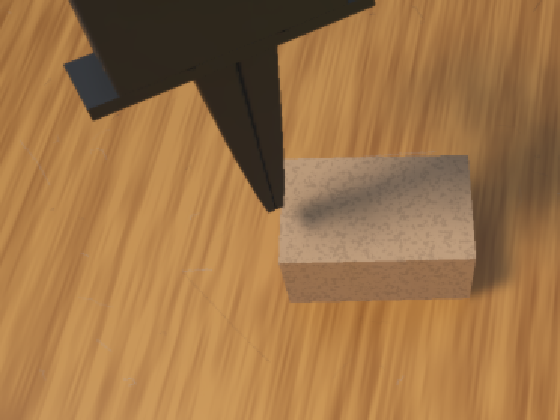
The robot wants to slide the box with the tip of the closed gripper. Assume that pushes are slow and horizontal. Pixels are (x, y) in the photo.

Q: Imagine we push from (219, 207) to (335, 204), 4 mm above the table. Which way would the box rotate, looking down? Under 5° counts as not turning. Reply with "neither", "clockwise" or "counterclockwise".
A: clockwise
